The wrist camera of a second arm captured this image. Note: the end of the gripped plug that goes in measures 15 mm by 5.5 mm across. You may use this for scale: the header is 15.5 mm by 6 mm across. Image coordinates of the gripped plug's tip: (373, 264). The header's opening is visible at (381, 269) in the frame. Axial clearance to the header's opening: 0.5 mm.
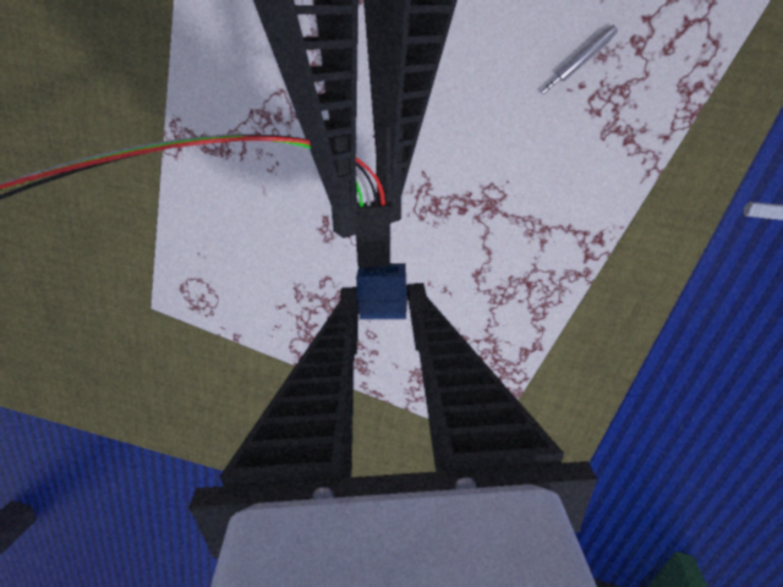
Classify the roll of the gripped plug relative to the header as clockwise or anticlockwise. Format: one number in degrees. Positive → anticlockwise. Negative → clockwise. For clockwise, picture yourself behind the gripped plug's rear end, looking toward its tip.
12
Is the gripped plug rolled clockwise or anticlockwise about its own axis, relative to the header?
Anticlockwise
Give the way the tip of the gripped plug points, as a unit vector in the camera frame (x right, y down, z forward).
[0.00, 0.82, 0.57]
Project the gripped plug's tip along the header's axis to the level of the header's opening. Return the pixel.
(373, 265)
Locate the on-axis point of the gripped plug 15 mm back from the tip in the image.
(373, 234)
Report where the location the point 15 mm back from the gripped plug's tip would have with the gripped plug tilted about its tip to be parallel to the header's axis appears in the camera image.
(371, 234)
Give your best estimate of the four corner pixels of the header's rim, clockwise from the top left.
(364, 266), (398, 265), (398, 272), (363, 273)
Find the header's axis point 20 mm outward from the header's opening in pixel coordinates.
(378, 228)
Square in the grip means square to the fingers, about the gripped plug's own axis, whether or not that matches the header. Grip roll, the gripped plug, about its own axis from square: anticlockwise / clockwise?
Clockwise
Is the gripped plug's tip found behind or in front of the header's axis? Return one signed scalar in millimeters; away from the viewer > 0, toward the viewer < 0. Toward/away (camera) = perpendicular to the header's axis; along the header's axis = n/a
4
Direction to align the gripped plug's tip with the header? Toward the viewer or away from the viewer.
Toward
